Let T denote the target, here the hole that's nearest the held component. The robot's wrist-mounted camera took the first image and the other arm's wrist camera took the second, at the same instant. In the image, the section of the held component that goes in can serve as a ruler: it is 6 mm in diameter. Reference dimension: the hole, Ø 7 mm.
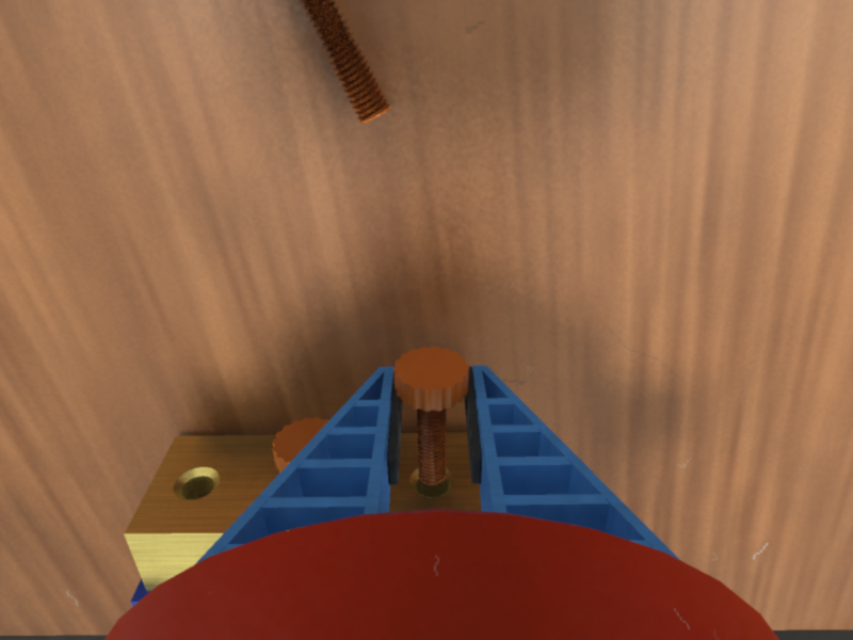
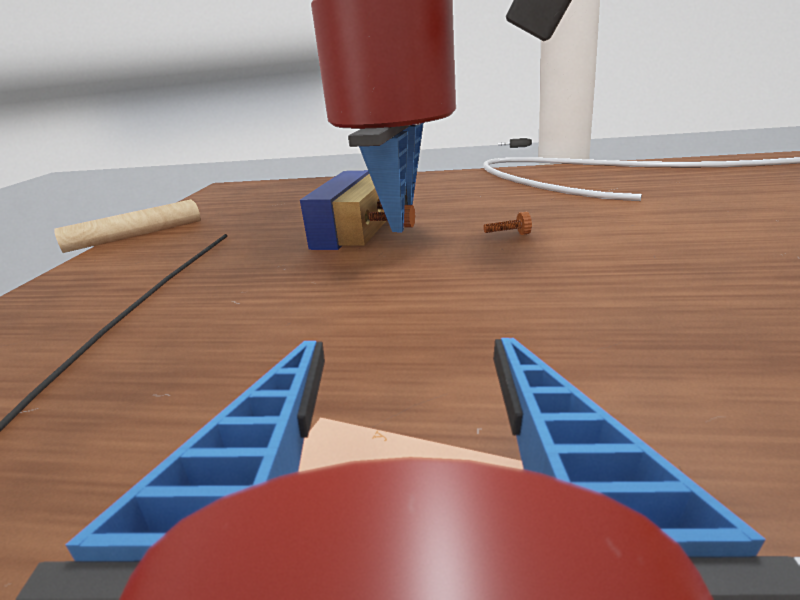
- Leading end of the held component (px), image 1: (432, 475)
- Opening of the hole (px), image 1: (432, 480)
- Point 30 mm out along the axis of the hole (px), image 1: (429, 367)
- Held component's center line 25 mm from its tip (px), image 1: (431, 382)
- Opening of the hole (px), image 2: (367, 216)
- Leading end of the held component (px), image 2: (370, 216)
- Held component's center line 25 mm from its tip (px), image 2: (407, 216)
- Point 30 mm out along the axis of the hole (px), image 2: (412, 216)
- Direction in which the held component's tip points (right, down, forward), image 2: [-0.96, -0.04, 0.28]
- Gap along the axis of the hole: 2 mm
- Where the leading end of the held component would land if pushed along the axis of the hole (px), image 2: (367, 216)
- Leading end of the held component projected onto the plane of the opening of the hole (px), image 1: (432, 481)
